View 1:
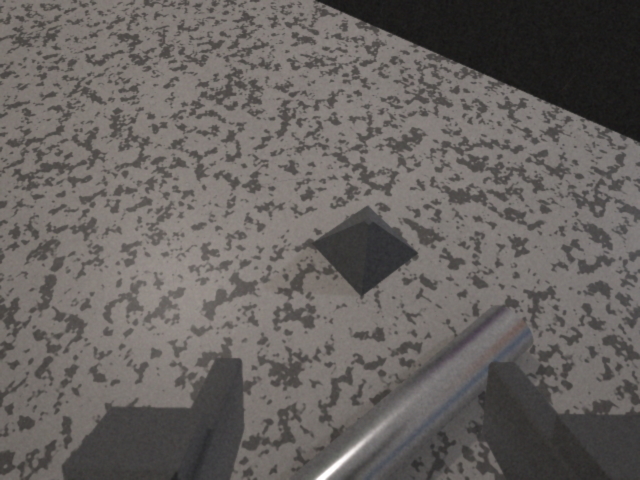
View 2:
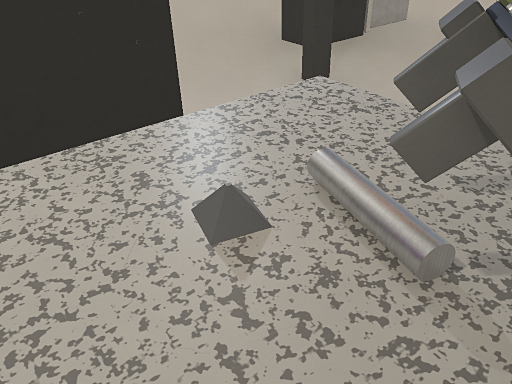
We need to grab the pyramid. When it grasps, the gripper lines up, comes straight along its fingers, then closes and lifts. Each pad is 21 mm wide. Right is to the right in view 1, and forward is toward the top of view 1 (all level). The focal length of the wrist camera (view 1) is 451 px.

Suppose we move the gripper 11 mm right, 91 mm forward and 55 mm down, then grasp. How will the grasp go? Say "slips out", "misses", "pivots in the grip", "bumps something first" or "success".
slips out

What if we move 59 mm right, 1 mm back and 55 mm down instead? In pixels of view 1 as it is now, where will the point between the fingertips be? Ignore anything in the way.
(519, 437)
